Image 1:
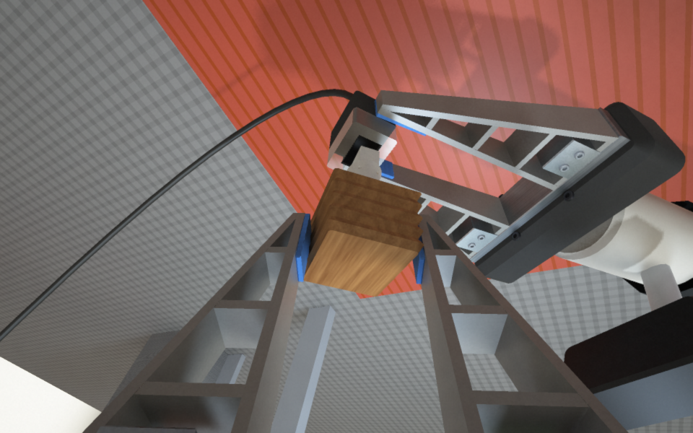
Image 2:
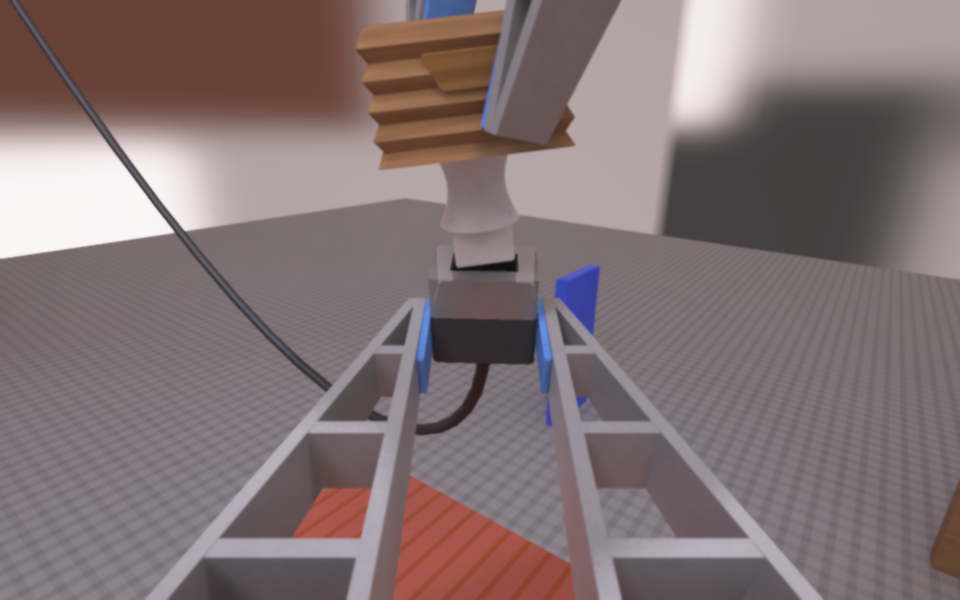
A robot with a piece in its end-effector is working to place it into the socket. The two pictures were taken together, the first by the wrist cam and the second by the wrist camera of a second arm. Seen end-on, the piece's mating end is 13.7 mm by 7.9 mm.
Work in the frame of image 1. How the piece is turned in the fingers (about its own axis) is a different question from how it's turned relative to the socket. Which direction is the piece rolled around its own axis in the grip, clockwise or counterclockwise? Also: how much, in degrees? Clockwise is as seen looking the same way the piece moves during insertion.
Clockwise, 20°
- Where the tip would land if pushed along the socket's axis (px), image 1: (364, 156)
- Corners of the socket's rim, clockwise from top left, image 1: (359, 136), (380, 145), (361, 171), (342, 162)
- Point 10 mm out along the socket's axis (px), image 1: (360, 170)
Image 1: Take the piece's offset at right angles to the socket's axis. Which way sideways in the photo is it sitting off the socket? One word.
right
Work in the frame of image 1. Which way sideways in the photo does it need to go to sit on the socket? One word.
left
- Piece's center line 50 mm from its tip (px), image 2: (458, 21)
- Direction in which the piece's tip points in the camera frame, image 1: [0.08, -0.80, 0.59]
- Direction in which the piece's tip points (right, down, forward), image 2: [0.10, 0.86, 0.51]
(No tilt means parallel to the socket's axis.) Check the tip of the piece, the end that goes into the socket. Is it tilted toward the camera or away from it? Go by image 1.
Toward the camera
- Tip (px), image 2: (483, 257)
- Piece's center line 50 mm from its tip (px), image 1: (356, 265)
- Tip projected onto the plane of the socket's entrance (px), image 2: (483, 264)
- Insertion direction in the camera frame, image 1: [0.04, -0.74, 0.67]
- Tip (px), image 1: (364, 159)
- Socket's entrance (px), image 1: (360, 154)
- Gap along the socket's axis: 2 mm
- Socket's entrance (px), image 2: (484, 261)
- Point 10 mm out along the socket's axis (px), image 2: (484, 223)
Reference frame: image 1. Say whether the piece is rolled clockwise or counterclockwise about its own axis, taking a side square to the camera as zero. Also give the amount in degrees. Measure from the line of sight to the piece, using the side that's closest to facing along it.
Clockwise, 17°
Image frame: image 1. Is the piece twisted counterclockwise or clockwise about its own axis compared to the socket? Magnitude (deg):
Counterclockwise, 8°
